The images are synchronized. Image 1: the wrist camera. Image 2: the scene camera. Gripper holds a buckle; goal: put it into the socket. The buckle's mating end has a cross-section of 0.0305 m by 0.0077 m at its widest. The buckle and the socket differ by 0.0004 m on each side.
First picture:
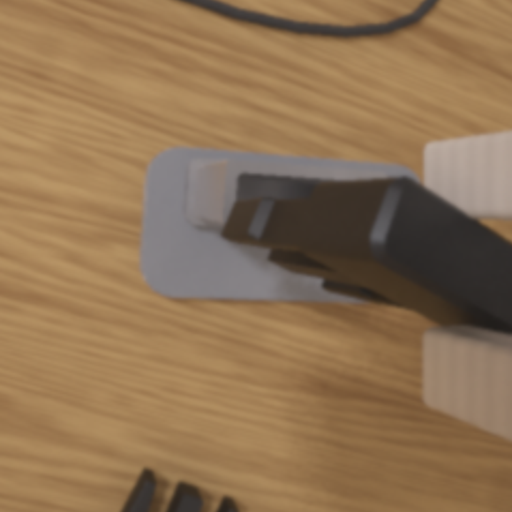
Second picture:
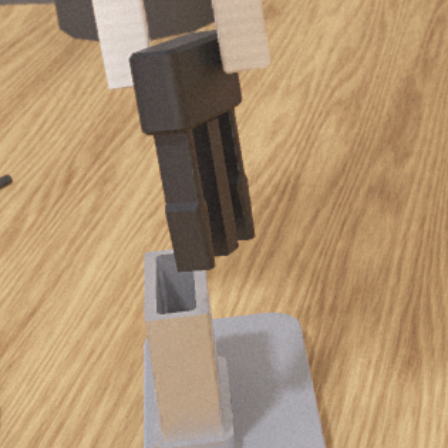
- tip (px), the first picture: [285, 247]
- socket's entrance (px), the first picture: [306, 197]
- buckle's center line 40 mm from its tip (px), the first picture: [450, 268]
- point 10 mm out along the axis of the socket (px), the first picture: [327, 198]
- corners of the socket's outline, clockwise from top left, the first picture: [237, 172], [375, 182], [373, 221], [234, 213]
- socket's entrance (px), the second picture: [175, 281]
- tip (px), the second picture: [217, 253]
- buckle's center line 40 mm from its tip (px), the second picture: [186, 69]
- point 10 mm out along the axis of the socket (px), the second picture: [169, 240]
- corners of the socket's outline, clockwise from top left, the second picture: [155, 255], [192, 251], [196, 310], [156, 315]
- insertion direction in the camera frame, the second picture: [0.05, 0.89, 0.45]
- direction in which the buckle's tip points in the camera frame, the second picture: [0.13, 0.95, 0.27]
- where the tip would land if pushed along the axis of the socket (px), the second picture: [222, 290]
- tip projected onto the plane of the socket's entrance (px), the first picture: [269, 243]
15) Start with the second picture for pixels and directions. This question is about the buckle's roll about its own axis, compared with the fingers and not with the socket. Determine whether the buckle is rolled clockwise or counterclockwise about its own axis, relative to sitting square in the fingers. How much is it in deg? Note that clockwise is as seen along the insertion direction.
clockwise, 23.6 degrees
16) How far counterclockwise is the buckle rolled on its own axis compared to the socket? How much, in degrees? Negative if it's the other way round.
-22.3
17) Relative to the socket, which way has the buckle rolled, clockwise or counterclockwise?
clockwise
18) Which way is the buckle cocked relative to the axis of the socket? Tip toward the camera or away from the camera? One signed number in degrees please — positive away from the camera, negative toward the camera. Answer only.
-11.2
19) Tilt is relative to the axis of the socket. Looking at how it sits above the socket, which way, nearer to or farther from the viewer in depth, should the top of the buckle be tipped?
Toward the viewer
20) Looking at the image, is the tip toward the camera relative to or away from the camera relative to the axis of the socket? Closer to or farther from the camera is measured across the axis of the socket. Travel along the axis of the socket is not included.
toward
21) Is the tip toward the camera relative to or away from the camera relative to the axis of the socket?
toward
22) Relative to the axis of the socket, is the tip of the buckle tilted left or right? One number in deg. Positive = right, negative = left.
2.2
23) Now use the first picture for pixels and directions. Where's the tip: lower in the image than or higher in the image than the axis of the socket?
lower
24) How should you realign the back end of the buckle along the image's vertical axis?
Tilt it down
